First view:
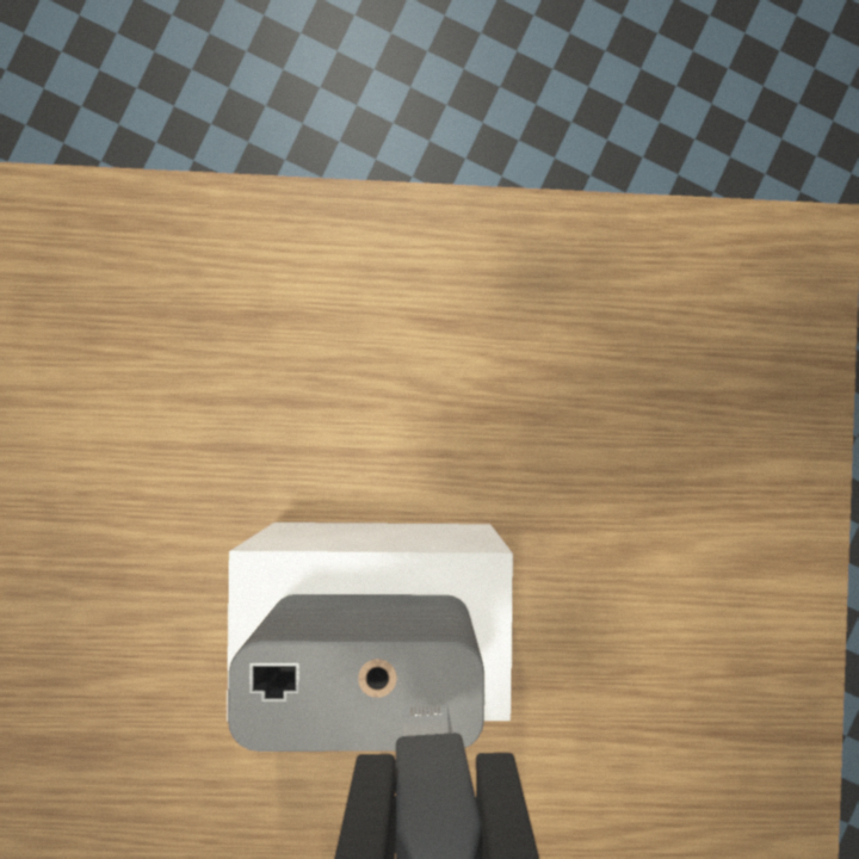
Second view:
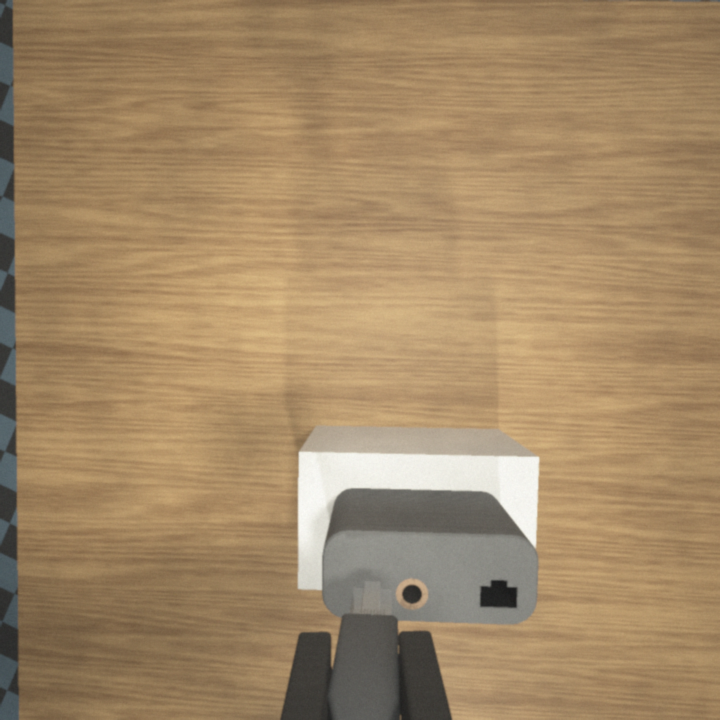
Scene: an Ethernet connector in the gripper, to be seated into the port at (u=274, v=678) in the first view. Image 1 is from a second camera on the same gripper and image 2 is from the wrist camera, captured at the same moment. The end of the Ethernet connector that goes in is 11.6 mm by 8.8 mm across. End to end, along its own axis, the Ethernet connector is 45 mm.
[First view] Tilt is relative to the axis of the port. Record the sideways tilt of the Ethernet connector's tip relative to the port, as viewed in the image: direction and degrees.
Left, 3°

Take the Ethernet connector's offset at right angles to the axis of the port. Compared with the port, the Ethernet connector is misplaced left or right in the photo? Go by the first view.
Right

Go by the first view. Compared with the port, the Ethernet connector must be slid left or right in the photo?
Left
